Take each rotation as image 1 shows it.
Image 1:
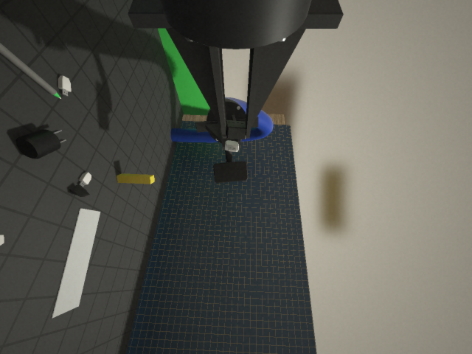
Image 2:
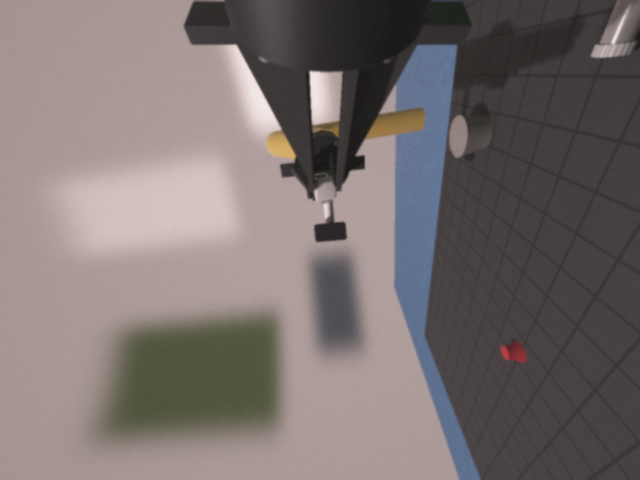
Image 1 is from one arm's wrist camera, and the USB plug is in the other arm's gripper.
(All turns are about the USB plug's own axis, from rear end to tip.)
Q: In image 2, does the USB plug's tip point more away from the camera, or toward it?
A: Away
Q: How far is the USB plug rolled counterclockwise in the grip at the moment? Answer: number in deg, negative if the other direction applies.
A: -12
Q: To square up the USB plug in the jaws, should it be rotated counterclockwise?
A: Yes
